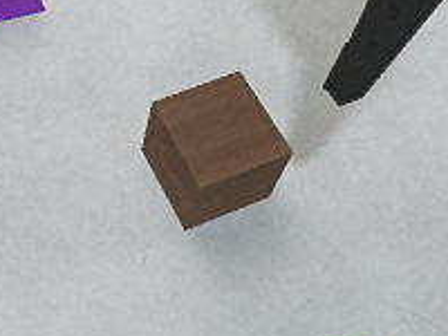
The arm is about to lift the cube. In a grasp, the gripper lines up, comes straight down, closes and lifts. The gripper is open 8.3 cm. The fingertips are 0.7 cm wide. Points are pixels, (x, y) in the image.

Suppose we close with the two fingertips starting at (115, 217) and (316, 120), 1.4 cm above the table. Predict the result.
It's held firmly, and lifts cleanly.
